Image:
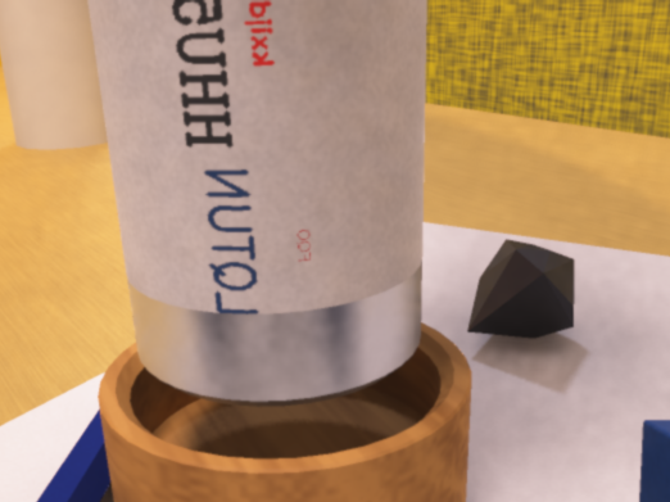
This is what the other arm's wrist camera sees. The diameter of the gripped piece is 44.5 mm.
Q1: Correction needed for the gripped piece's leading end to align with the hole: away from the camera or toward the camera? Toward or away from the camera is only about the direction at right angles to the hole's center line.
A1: Away
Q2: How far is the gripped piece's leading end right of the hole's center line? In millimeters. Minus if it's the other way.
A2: -1
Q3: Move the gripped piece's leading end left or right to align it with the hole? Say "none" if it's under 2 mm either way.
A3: none
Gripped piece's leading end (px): [280, 343]
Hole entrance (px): [285, 367]
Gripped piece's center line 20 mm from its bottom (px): [272, 222]
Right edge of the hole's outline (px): [437, 358]
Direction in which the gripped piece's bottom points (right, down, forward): [0.04, 0.92, 0.39]
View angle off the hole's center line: 64 deg
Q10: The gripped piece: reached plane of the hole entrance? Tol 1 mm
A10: No
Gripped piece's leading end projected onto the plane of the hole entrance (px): [281, 371]
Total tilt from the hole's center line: 1 deg
